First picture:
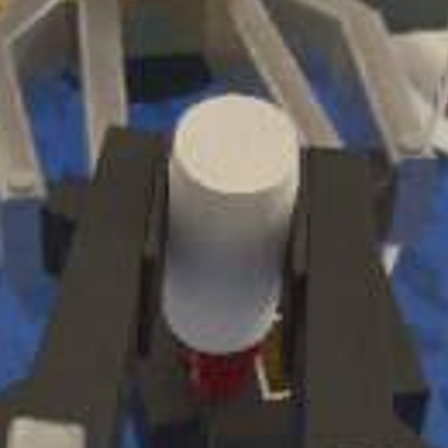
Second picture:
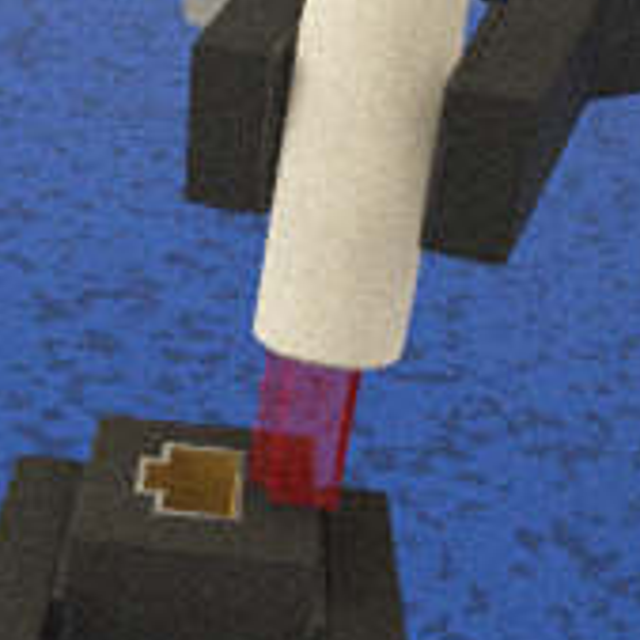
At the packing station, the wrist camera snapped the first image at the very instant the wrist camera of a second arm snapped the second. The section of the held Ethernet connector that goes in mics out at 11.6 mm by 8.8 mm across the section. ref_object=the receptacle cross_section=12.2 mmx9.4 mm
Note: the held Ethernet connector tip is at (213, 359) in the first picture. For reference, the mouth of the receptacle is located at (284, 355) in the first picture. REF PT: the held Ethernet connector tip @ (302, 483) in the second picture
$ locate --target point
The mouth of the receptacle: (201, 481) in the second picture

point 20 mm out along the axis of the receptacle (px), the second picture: (219, 303)
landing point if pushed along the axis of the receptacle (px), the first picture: (212, 363)
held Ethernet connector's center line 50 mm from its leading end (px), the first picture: (236, 145)
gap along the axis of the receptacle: 1.0 mm
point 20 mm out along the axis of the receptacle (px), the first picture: (299, 264)
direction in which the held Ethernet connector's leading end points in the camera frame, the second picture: [-0.11, 0.91, 0.41]
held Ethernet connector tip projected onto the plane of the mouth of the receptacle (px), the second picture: (301, 491)
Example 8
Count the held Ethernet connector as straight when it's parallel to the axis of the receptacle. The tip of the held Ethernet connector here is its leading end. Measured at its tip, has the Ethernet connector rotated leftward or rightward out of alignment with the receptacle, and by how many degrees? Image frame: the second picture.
Leftward, 2°
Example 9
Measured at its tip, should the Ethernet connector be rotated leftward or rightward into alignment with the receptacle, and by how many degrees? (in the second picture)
Rightward, 2°
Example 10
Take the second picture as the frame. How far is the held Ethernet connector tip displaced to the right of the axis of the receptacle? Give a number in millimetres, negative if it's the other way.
10.3
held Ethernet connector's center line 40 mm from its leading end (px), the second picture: (372, 84)
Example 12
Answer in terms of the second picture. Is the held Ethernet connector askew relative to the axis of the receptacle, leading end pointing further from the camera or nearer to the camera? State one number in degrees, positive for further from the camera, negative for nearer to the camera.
-8
